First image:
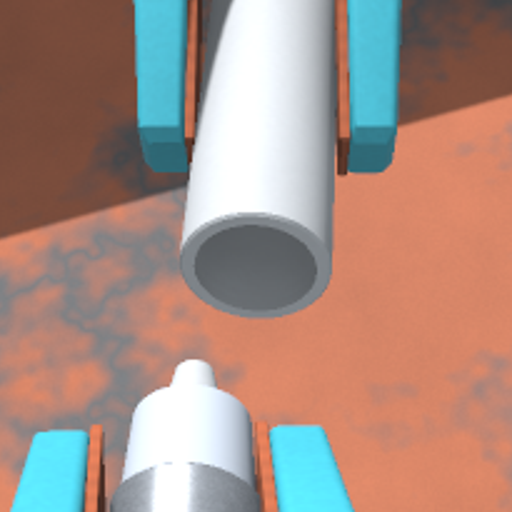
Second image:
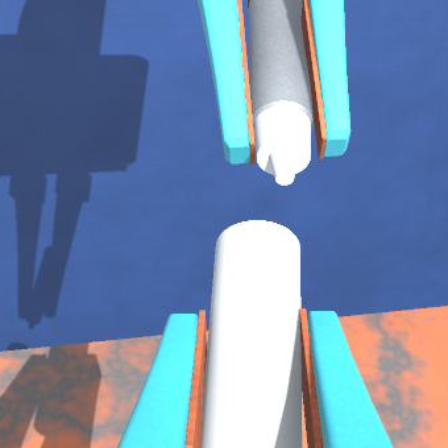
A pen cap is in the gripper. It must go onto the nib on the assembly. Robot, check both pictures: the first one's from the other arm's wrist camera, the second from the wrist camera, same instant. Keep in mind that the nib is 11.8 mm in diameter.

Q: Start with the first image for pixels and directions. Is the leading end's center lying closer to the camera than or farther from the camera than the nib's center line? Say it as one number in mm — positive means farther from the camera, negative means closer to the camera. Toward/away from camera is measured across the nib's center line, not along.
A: 2
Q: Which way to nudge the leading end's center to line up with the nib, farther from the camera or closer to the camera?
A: Closer
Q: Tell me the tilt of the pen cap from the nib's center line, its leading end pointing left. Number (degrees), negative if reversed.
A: 2
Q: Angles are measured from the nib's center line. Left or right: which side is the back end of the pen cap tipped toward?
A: Right
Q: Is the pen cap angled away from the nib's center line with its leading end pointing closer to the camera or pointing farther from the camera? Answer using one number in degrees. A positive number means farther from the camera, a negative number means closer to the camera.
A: 0
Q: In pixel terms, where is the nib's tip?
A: [194, 372]
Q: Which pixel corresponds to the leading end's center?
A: [255, 268]
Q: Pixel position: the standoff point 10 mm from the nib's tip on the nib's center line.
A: [198, 292]
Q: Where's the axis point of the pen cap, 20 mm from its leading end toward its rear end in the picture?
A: [265, 135]
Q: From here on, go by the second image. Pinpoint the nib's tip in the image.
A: [284, 178]
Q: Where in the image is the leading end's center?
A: [258, 247]
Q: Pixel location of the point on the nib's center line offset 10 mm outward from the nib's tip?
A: [286, 218]
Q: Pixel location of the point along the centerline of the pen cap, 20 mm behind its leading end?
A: [254, 343]
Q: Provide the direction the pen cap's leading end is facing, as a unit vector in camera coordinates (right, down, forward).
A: [0.01, -0.65, 0.76]
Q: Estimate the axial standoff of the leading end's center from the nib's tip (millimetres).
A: 15
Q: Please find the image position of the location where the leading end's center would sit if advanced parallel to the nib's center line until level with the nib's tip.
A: [256, 186]
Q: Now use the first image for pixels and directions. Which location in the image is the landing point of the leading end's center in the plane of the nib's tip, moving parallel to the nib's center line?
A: [253, 386]
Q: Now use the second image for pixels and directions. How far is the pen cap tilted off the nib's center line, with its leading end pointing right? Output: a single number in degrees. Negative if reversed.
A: 2
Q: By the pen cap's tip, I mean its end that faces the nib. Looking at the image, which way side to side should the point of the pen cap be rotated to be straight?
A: Left
